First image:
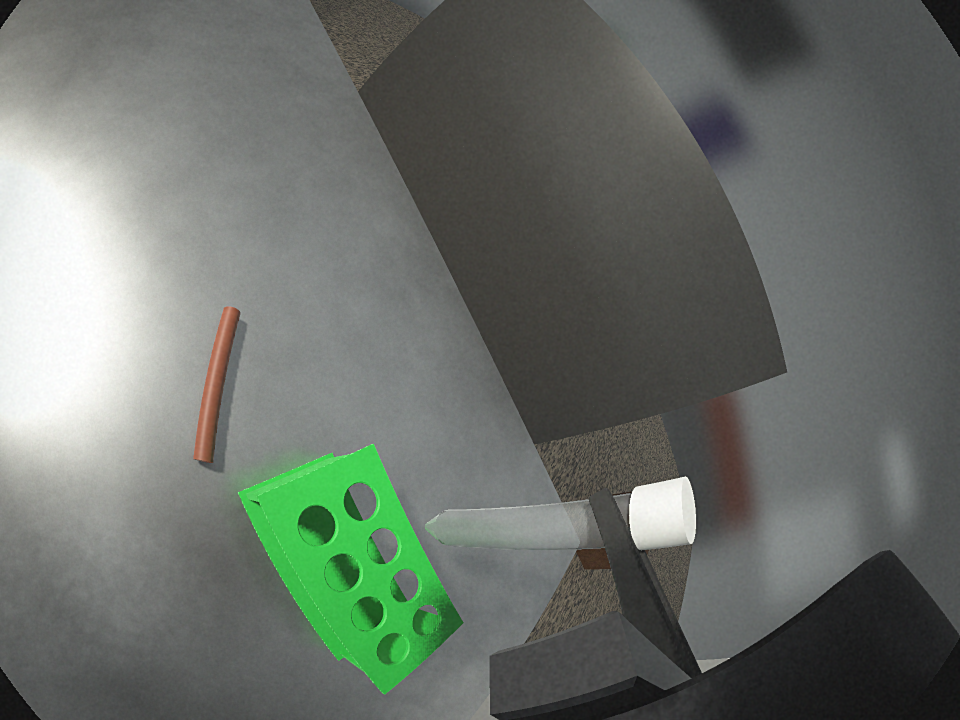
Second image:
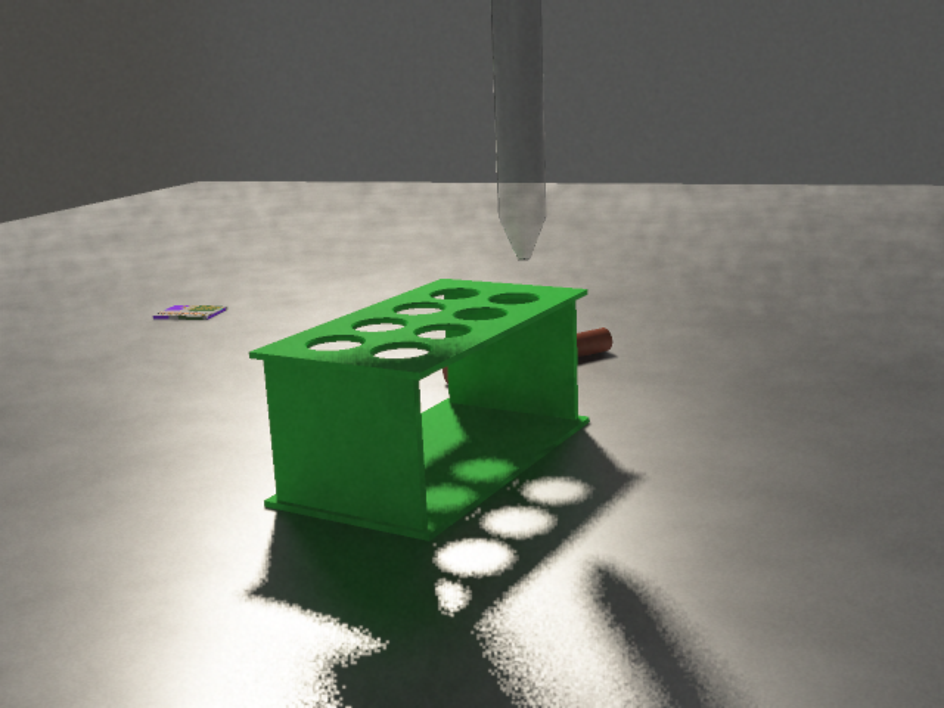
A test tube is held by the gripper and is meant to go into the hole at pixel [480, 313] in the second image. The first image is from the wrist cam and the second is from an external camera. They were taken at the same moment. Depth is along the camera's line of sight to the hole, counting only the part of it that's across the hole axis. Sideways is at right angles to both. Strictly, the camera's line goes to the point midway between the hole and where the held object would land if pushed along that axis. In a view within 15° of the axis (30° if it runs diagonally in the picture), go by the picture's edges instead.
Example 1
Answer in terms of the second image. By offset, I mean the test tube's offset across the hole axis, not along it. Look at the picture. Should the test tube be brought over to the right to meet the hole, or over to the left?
left
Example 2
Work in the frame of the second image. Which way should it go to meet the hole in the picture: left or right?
Left
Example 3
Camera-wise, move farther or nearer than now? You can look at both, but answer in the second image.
Farther
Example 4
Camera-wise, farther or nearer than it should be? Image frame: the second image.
Nearer
